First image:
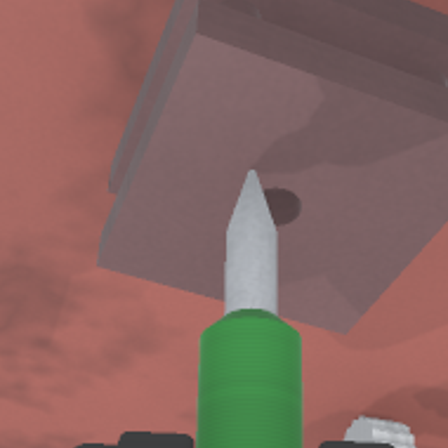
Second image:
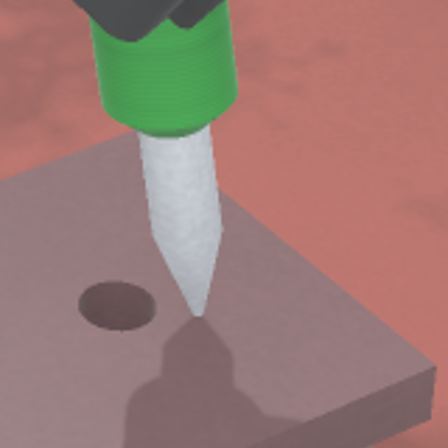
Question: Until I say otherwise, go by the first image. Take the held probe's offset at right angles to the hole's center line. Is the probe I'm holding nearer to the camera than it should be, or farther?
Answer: It's nearer than it should be.

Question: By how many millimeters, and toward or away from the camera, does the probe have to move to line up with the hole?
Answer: 5 mm away from the camera.

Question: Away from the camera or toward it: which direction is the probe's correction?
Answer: Away from the camera.

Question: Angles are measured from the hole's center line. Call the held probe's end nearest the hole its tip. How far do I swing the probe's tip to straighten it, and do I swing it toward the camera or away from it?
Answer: 9°, away from the camera

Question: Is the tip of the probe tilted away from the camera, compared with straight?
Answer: No

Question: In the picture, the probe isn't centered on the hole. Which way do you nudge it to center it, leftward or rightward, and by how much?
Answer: Rightward, 2 mm

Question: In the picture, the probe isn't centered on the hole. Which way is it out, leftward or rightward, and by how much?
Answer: Leftward, 2 mm
